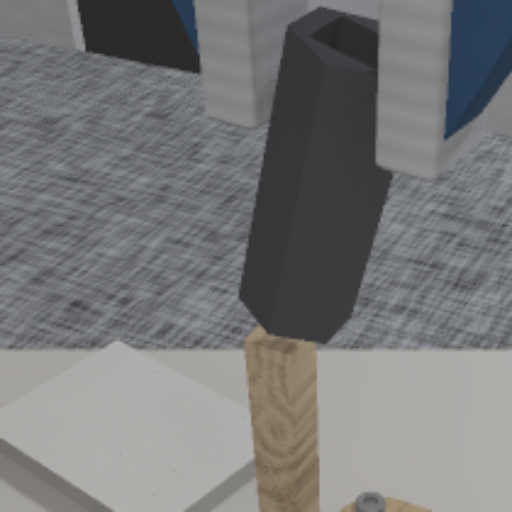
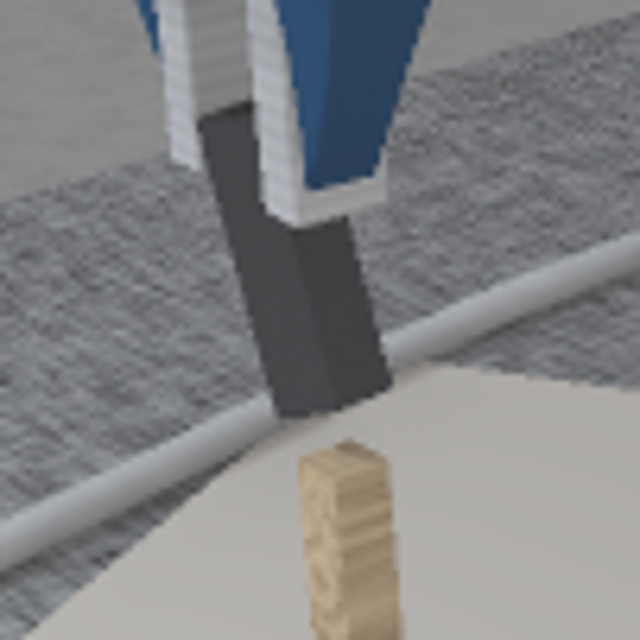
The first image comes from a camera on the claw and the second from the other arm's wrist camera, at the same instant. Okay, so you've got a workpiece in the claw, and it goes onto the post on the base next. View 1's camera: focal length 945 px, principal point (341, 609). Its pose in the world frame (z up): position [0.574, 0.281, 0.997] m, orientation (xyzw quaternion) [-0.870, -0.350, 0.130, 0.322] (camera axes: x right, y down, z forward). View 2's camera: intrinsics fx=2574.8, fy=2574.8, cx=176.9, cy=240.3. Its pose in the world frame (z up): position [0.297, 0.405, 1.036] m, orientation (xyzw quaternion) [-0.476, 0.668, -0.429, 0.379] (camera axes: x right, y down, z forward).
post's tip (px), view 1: (280, 333)
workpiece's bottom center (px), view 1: (295, 309)
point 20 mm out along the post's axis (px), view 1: (270, 158)
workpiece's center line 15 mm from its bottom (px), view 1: (325, 181)
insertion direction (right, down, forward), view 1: [0.00, 0.65, 0.76]
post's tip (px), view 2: (342, 460)
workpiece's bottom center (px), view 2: (332, 397)
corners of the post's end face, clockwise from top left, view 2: (294, 459), (351, 439), (391, 460), (333, 481)
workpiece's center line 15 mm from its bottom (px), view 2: (290, 242)
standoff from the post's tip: 4.9 mm
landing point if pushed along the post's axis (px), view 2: (337, 445)
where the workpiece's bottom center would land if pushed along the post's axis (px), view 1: (296, 347)
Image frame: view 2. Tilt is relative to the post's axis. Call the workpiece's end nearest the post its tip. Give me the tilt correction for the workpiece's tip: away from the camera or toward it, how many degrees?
Away from the camera, 10°
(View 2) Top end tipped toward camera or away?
away
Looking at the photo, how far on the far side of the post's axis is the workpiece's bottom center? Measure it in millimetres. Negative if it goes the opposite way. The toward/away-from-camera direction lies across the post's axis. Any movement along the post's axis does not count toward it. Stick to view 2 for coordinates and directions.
+3.4
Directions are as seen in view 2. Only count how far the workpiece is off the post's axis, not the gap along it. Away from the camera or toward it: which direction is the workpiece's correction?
Toward the camera.
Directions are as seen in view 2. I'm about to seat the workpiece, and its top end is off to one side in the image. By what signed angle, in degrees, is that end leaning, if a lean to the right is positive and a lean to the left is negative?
-10°
